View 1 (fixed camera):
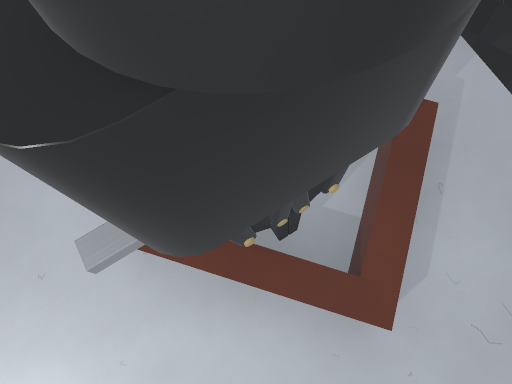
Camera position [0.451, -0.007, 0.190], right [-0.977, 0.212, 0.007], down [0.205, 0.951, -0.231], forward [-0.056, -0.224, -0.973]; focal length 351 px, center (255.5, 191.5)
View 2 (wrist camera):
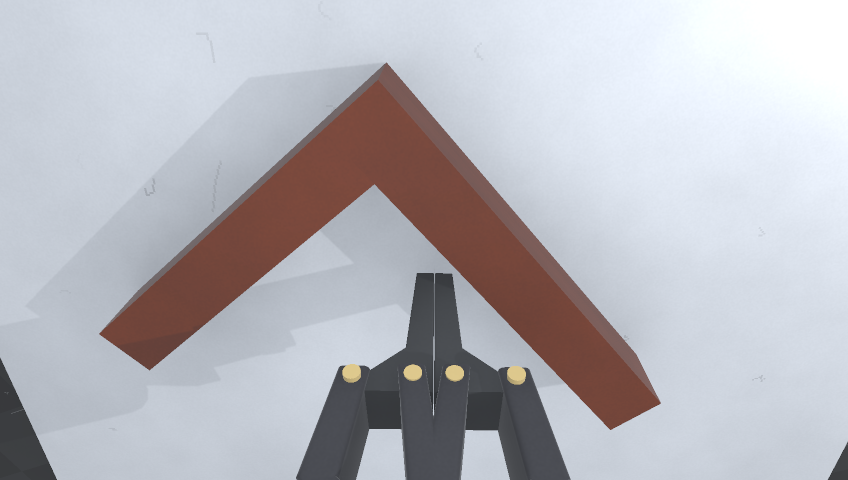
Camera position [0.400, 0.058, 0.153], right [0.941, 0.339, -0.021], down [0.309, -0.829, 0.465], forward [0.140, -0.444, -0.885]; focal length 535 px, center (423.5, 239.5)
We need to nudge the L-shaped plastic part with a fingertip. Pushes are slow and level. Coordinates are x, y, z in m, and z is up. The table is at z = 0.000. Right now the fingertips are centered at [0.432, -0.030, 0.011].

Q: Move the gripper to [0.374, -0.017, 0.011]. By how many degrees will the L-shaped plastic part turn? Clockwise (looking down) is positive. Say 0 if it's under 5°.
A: 0

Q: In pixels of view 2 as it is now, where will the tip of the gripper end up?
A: [263, 198]
